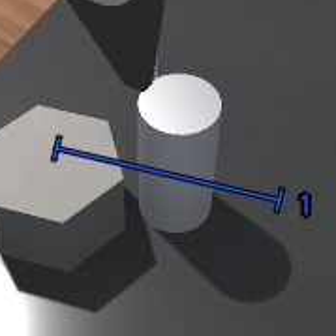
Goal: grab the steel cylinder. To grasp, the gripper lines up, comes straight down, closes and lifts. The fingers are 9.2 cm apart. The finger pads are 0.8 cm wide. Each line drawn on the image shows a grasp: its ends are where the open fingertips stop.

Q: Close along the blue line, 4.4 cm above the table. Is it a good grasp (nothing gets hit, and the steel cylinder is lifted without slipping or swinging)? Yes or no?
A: No
